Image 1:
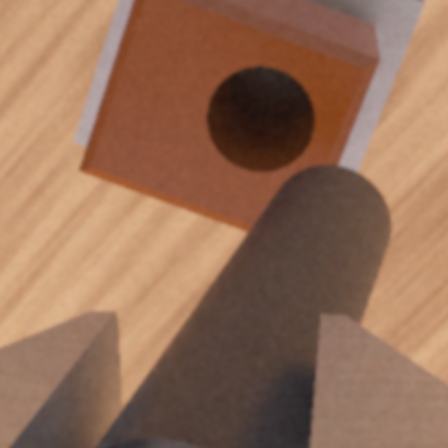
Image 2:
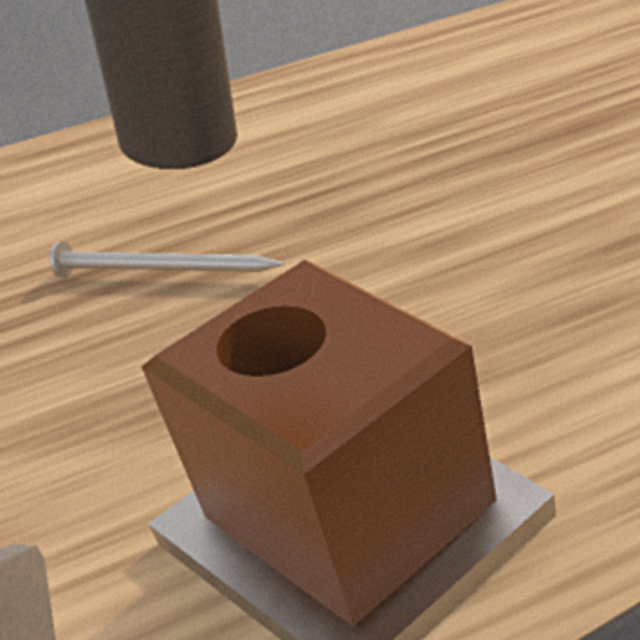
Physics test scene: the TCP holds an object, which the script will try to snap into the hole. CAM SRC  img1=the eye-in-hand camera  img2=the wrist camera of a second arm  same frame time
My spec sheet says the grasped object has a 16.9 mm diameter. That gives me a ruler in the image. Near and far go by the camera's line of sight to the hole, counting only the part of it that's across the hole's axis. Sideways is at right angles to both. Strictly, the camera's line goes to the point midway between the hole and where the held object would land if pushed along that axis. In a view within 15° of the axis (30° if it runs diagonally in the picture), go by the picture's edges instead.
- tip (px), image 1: (329, 224)
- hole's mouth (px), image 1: (260, 120)
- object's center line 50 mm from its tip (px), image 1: (244, 390)
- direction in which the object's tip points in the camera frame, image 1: [0.20, -0.29, 0.94]
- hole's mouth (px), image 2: (271, 340)
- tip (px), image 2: (178, 136)
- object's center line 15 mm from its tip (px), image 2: (160, 42)
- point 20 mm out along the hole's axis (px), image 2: (238, 234)
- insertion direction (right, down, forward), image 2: [0.06, 0.72, 0.70]
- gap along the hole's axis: 30.4 mm
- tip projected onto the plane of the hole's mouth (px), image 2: (233, 300)
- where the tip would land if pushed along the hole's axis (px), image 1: (332, 164)

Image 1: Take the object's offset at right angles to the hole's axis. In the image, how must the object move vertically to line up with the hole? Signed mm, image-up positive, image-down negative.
+7.2 mm

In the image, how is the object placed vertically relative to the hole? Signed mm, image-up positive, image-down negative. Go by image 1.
-7.2 mm

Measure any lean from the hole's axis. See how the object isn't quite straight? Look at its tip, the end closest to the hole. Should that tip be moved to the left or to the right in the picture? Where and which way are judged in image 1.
Left

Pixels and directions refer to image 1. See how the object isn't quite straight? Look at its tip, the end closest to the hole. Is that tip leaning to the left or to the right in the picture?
Right
